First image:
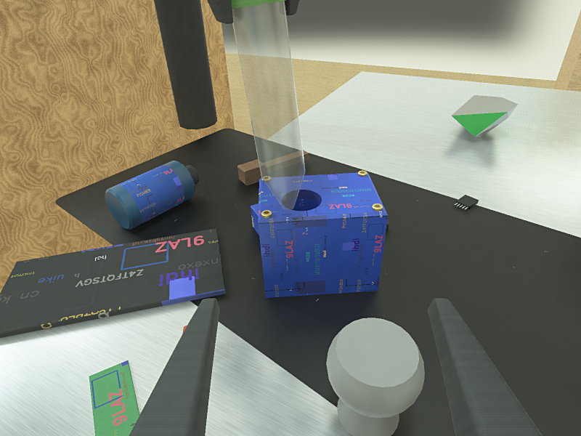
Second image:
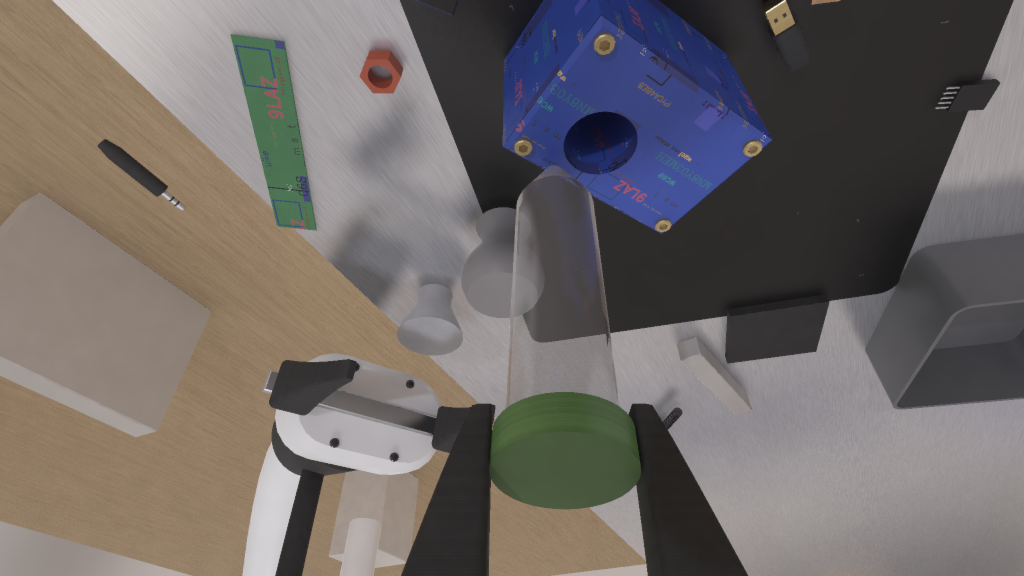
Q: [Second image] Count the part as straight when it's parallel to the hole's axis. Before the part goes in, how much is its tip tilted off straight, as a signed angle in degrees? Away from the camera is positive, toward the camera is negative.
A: +7°
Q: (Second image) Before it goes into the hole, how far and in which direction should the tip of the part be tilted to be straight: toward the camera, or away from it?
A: 7° toward the camera
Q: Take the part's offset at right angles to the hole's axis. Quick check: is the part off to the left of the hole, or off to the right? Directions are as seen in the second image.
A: It's off to the left.
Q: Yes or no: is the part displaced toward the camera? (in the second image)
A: No
